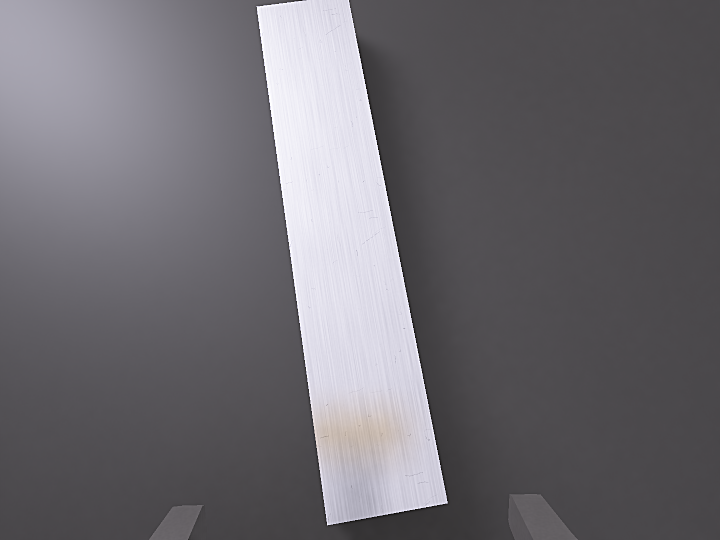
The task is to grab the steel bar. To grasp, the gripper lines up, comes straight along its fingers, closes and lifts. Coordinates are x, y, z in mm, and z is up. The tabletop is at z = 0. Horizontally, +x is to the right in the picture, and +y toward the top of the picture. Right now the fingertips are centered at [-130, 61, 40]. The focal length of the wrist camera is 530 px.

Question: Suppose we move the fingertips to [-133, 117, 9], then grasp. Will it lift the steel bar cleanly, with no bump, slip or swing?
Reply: No

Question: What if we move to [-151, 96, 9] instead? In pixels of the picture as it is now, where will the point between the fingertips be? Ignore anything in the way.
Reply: [288, 376]

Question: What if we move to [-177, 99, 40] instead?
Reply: [175, 352]

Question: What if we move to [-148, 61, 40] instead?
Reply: [282, 512]
